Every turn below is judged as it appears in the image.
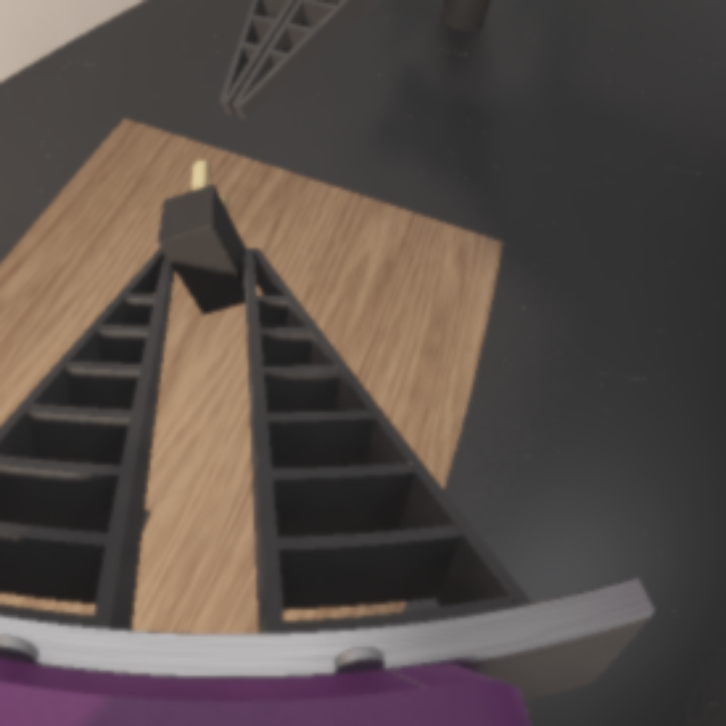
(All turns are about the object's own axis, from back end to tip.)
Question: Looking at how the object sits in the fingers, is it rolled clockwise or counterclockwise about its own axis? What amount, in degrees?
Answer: counterclockwise, 22.7 degrees
